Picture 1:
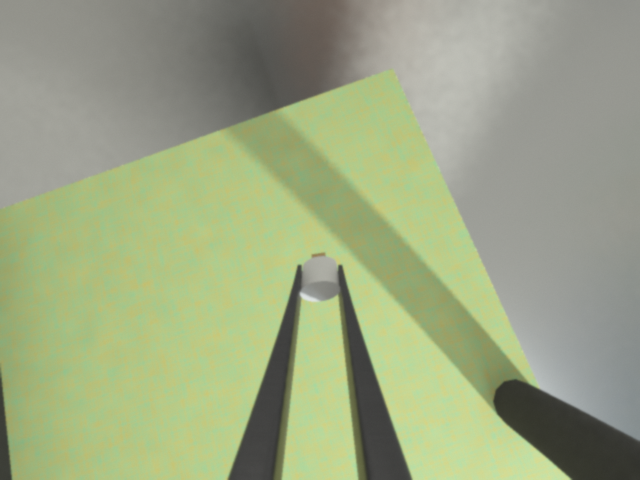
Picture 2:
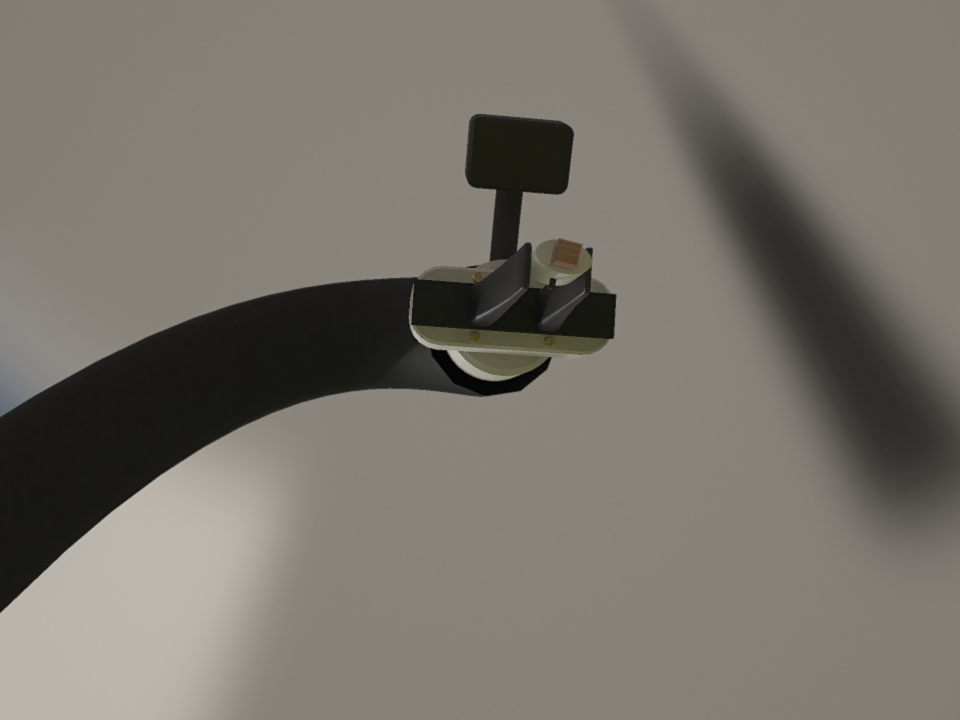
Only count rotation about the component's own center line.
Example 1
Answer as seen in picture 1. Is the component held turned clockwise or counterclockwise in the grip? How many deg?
Counterclockwise, 9.3°

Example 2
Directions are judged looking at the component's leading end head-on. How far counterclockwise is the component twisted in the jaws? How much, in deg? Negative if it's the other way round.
-9.3

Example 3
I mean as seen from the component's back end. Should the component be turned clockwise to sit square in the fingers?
Yes
